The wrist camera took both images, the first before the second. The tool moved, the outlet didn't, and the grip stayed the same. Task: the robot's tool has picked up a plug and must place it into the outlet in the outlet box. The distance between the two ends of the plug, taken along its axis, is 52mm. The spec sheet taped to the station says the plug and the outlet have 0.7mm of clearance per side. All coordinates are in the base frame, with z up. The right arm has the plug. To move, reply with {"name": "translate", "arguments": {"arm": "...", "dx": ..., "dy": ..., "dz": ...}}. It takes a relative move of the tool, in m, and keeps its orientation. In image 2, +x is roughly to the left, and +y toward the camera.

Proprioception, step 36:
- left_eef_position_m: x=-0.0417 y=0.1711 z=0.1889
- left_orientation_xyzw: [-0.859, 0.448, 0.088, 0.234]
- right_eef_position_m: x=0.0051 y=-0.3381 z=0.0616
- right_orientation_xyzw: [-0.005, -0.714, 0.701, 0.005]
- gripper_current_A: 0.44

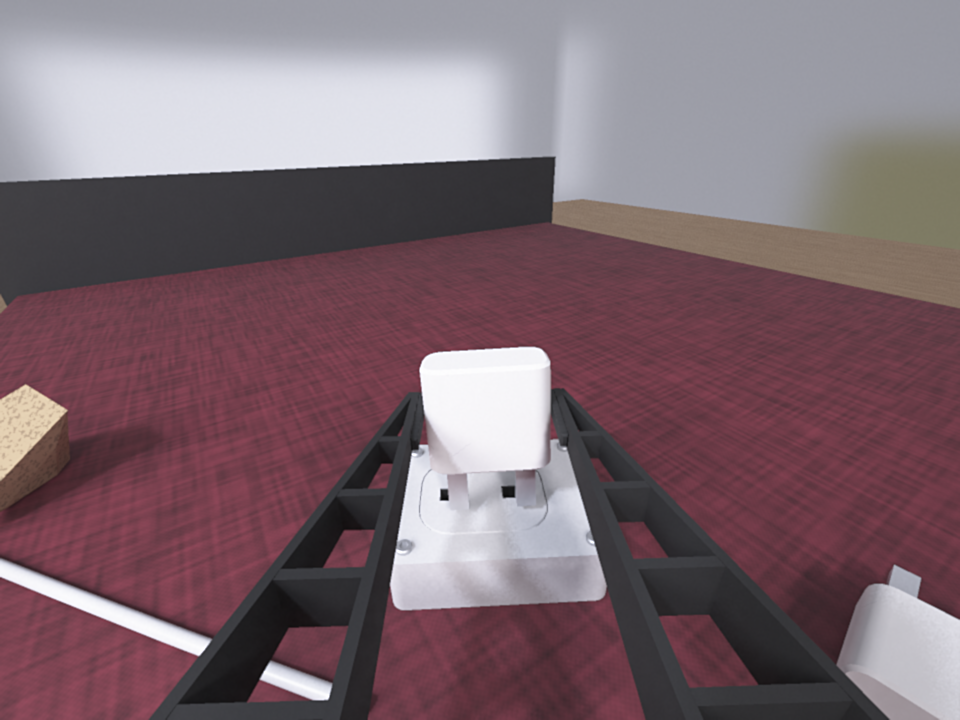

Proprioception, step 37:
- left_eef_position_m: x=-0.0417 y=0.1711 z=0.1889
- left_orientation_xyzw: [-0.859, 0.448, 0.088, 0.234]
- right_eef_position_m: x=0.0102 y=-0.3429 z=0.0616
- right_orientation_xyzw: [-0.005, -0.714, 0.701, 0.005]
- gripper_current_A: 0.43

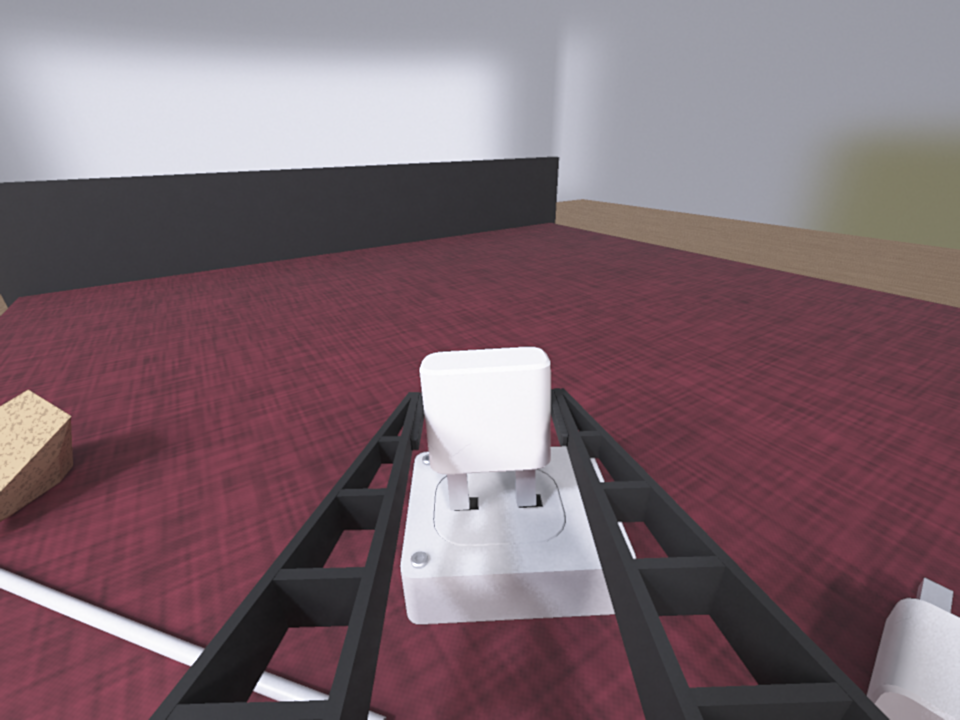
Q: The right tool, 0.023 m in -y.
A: {"name": "translate", "arguments": {"arm": "right", "dx": 0.0000, "dy": -0.0230, "dz": 0.0000}}
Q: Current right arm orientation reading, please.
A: [-0.005, -0.714, 0.701, 0.005]
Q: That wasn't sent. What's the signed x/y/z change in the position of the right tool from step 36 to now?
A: x=0.0051 y=-0.0048 z=0.0000
